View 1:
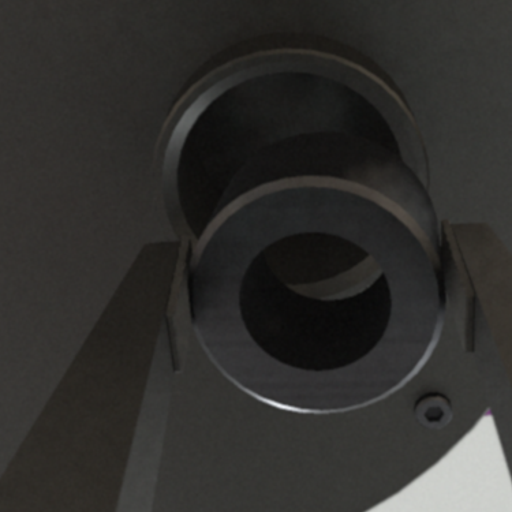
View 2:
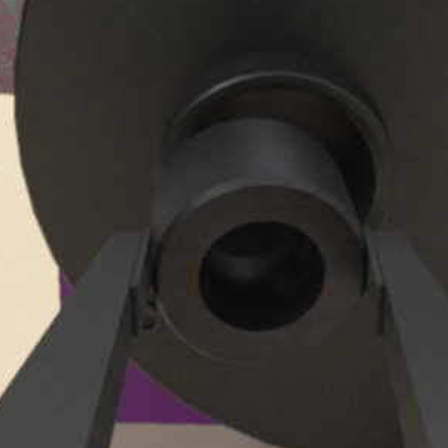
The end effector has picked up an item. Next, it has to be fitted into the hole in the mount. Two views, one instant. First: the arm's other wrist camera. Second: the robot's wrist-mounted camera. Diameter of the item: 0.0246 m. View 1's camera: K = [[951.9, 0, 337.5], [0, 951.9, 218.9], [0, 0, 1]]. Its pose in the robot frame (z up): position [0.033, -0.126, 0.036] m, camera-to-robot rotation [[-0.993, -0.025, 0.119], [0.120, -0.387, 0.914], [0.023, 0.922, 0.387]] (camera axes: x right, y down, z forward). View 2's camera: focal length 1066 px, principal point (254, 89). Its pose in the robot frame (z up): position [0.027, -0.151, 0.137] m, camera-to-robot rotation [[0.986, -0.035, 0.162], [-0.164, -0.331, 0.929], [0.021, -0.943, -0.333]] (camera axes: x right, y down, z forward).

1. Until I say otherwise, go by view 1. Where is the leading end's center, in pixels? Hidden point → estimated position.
(326, 240)

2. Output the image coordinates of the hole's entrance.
(291, 187)

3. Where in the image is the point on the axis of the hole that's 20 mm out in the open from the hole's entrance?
(291, 259)

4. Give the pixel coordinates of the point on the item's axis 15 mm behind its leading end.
(315, 298)

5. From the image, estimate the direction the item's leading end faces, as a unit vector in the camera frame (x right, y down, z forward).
[0.06, -0.35, 0.94]

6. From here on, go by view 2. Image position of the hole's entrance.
(276, 188)

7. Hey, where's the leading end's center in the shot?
(248, 208)

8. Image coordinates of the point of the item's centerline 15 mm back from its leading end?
(261, 271)

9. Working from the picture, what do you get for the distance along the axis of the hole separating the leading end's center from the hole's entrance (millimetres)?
10.8 mm

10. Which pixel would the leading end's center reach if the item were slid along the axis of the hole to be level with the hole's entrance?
(249, 173)

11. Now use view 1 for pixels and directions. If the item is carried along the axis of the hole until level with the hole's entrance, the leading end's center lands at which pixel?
(323, 203)

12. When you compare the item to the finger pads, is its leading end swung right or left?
Right

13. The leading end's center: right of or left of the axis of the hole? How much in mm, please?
Right, 3.7 mm

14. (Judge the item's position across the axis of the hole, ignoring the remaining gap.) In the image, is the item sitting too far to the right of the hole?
Yes

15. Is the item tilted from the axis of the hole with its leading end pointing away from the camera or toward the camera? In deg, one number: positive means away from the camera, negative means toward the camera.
3

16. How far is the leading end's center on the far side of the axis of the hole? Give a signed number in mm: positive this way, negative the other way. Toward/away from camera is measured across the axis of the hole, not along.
2.2

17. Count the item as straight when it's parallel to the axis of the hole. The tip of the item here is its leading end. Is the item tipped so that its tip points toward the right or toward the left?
Its tip points toward the right.

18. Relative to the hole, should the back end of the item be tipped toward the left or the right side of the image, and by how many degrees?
Toward the right side, 6 degrees

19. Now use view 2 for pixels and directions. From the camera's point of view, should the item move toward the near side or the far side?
Toward the far side.

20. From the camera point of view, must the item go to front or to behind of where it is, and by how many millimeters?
To behind, 2.3 mm
